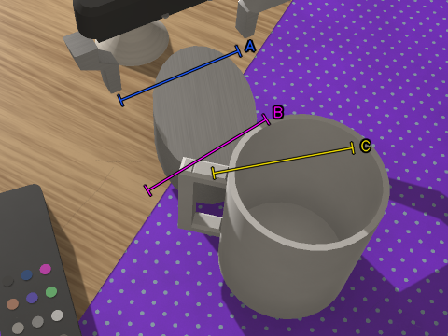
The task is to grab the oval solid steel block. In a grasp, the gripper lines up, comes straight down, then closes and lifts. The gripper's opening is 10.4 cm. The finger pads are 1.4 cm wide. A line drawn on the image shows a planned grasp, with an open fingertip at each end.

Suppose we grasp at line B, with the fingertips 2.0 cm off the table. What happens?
It slips out of the fingers as they lift.
